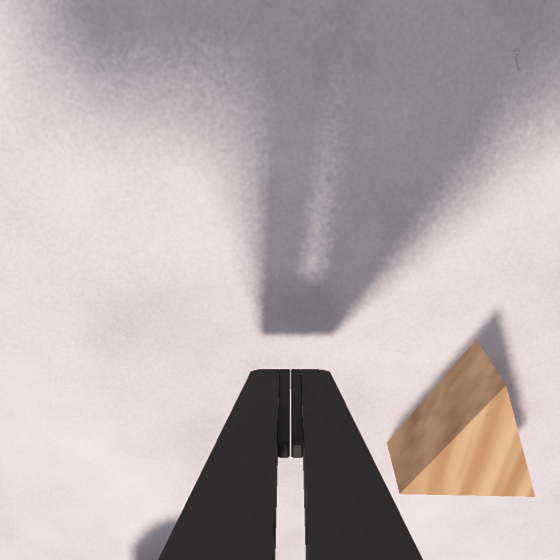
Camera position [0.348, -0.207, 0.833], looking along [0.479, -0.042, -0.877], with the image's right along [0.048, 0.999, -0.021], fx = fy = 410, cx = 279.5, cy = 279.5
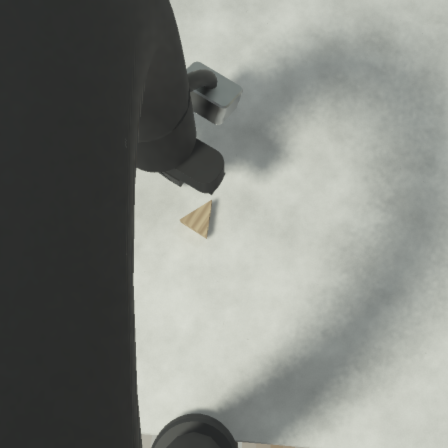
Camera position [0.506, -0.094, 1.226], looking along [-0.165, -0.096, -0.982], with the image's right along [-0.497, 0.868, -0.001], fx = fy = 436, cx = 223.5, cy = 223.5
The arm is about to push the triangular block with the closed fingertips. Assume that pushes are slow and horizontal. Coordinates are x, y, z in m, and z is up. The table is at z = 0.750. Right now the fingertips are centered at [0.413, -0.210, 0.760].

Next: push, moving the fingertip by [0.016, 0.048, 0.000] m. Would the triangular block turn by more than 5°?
Yes.

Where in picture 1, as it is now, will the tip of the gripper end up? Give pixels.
[488, 419]

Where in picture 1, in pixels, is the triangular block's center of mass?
[466, 436]

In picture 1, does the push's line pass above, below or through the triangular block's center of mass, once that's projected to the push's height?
Above it

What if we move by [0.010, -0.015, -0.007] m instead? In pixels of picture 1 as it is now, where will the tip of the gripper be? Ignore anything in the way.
[234, 388]

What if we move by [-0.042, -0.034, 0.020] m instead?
[43, 251]

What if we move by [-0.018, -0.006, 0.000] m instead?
[261, 309]
